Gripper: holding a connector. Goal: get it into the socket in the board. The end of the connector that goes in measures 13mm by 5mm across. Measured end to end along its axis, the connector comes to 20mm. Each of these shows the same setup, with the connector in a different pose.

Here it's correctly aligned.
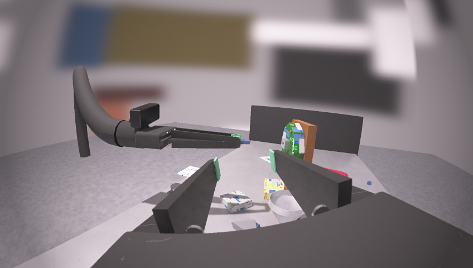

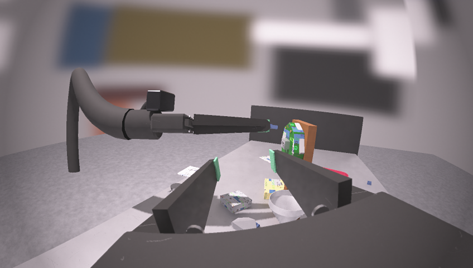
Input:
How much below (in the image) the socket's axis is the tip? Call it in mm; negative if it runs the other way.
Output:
-26
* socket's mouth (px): (282, 143)
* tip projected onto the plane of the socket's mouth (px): (286, 128)
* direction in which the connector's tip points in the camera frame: [0.98, 0.12, -0.13]

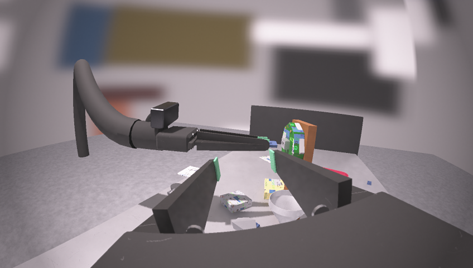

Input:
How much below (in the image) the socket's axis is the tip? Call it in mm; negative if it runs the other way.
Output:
2
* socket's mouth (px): (282, 143)
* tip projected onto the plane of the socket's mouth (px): (282, 144)
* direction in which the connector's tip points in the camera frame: [1.00, 0.07, 0.07]

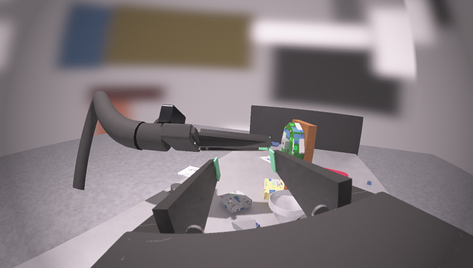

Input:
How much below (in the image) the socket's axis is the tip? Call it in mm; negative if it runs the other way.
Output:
2
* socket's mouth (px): (282, 143)
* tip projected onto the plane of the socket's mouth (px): (282, 144)
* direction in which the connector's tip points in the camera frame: [1.00, 0.09, 0.00]

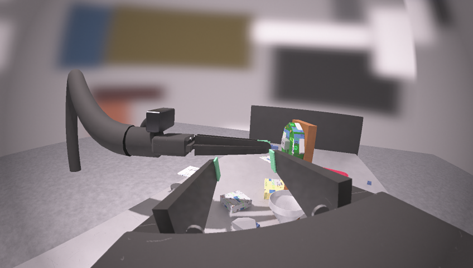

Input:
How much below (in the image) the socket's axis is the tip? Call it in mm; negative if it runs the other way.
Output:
7
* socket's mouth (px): (282, 143)
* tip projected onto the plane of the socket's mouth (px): (284, 147)
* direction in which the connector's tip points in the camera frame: [0.99, 0.08, -0.13]

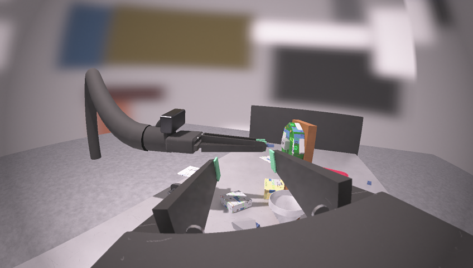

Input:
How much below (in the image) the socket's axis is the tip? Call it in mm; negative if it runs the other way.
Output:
5
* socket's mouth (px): (282, 143)
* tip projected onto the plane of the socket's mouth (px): (278, 146)
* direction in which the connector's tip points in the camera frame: [1.00, 0.05, 0.02]

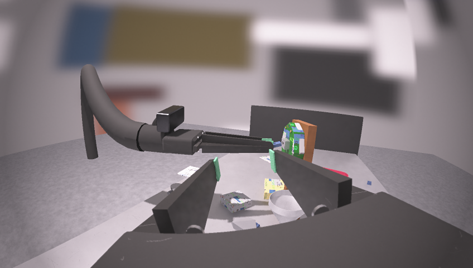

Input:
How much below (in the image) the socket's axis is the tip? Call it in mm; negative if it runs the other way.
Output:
0
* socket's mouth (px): (282, 143)
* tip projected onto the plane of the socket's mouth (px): (282, 143)
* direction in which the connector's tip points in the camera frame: [0.97, -0.23, -0.04]

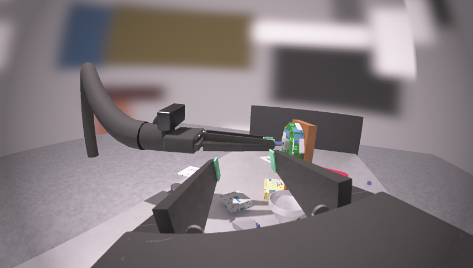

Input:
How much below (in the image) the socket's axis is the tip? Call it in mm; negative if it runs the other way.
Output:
0
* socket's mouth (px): (282, 143)
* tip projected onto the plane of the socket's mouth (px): (282, 143)
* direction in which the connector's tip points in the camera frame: [1.00, -0.03, 0.01]
